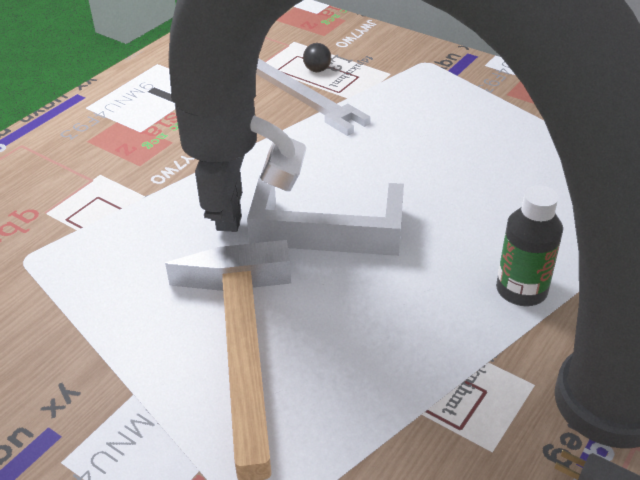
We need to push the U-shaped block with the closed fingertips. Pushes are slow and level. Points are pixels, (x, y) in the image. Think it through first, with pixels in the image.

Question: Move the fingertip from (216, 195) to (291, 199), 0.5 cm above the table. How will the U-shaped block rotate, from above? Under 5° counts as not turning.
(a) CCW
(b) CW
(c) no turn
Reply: Center of mass: (325, 222)
Looking along the push, its line passes 4.7 cm left of the center of mass.
Pushing on the left turns it clockwise.
Answer: b
